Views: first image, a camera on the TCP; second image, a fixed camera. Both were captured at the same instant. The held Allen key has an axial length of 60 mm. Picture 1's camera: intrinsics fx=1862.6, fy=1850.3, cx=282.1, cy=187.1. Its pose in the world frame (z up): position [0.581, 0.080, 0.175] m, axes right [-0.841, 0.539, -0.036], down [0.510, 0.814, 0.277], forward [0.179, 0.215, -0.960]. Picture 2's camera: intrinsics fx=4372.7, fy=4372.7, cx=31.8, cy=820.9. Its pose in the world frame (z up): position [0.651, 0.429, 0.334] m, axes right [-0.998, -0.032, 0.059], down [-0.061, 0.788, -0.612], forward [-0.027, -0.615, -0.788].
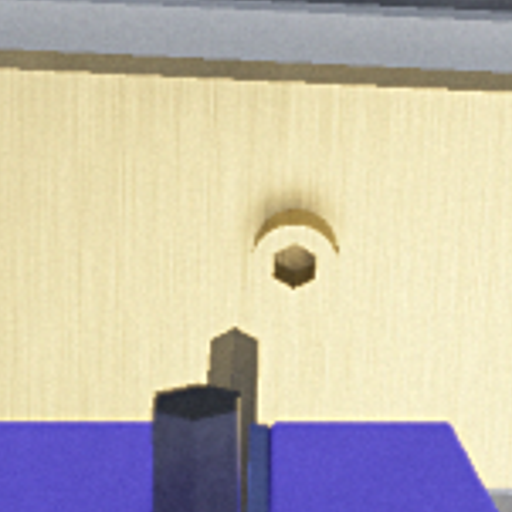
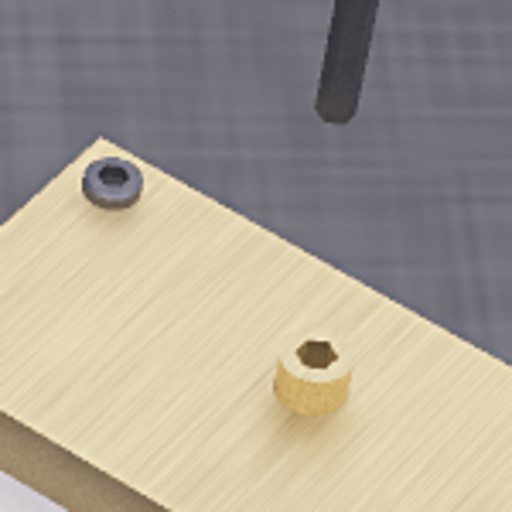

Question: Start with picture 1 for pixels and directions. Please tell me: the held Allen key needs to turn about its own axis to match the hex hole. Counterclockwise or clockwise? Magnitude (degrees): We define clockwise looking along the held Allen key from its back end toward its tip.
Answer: Clockwise, 2°
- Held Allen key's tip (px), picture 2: x=334, y=112
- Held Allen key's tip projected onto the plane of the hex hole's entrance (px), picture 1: x=254, y=234
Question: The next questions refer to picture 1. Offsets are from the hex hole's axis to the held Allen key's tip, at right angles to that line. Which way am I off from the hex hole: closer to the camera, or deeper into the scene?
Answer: Closer to the camera.
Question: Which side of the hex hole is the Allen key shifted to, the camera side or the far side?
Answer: The camera side, 2 mm.
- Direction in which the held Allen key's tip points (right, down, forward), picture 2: [-0.09, 0.59, 0.80]
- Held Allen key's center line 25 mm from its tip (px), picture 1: x=224, y=499
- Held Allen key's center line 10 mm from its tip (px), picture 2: x=350, y=35
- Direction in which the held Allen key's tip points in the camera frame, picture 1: [0.00, -0.28, 0.96]
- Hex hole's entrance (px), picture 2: x=316, y=354
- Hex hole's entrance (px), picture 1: x=294, y=266
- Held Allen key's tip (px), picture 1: x=235, y=351
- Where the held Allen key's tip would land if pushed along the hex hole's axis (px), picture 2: x=302, y=322
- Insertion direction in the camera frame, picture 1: [0.04, -0.28, 0.96]
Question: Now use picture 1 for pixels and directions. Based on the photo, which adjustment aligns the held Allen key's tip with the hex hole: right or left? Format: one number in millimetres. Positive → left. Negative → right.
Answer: -4
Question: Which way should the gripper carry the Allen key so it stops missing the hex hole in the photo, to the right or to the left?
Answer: It should carry it to the right.
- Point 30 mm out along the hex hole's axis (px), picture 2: x=351, y=134
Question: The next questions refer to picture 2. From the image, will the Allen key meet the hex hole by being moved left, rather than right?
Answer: No
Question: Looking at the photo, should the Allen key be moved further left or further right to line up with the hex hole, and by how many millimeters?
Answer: Further right, 2 mm
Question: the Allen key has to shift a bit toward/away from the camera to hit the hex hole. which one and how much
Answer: toward, 4 mm
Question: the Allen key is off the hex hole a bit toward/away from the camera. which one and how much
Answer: away, 4 mm
